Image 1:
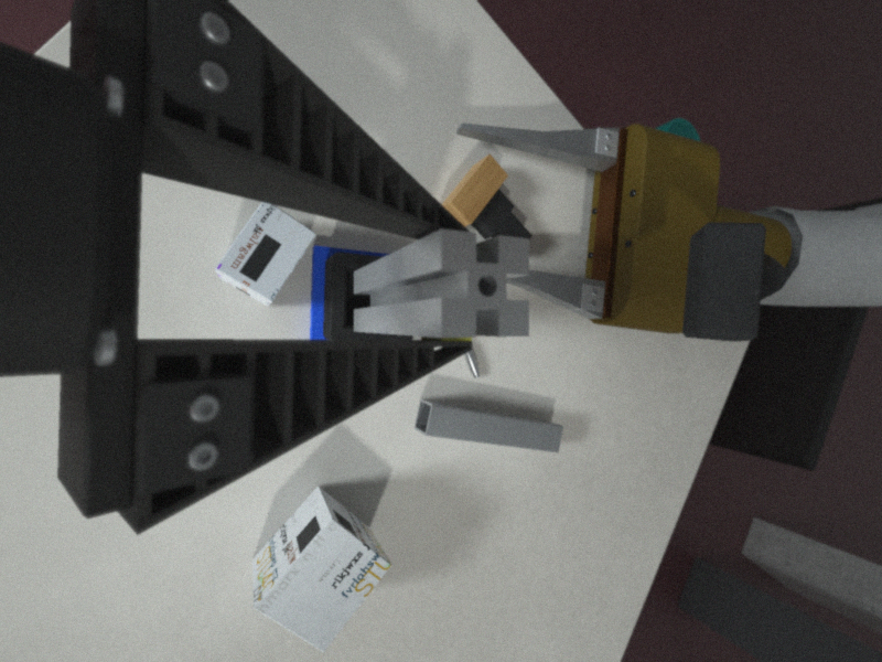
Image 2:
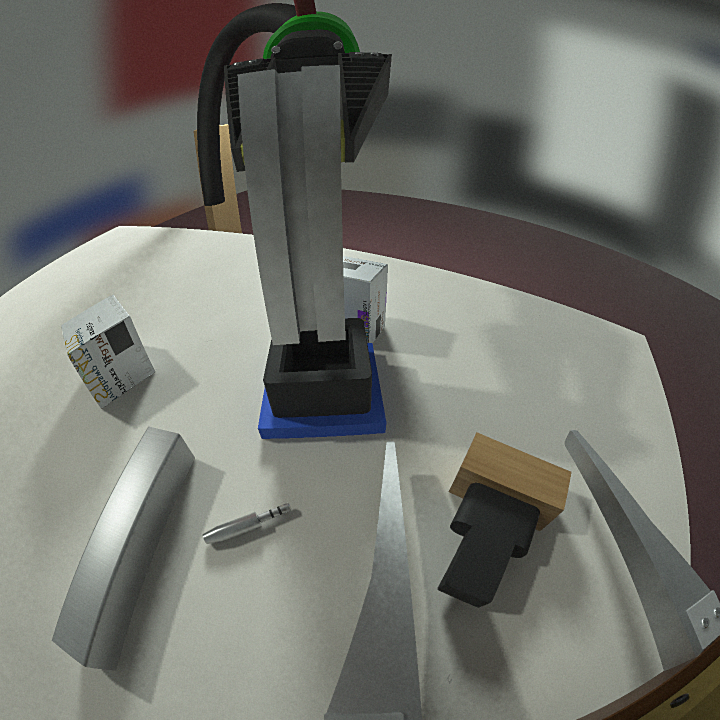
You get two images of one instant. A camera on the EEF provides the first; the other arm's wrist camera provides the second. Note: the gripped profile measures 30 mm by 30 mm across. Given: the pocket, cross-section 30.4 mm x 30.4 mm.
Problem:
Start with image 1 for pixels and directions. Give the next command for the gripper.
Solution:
Shift the gripped profile 3 mm up in the image. Then guide it straight in.
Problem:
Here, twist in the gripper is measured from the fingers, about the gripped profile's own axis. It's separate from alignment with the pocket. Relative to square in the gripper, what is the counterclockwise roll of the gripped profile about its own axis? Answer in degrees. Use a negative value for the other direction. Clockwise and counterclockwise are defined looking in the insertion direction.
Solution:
+2
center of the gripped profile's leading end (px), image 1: (382, 302)
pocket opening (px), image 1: (375, 298)
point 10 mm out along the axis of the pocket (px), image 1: (380, 297)
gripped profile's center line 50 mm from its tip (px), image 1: (419, 296)
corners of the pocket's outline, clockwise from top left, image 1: (348, 268), (402, 273), (400, 327), (346, 325)
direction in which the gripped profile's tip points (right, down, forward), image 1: [-0.43, -0.02, 0.90]
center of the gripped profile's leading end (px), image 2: (309, 322)
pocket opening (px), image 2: (317, 346)
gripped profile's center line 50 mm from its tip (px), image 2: (299, 211)
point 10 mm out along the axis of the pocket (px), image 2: (316, 329)
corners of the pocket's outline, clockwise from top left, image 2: (288, 330), (348, 326), (351, 366), (282, 370)
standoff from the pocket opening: 14 mm
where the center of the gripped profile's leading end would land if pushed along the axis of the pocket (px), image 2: (312, 347)
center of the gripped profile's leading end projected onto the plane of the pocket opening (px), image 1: (375, 303)
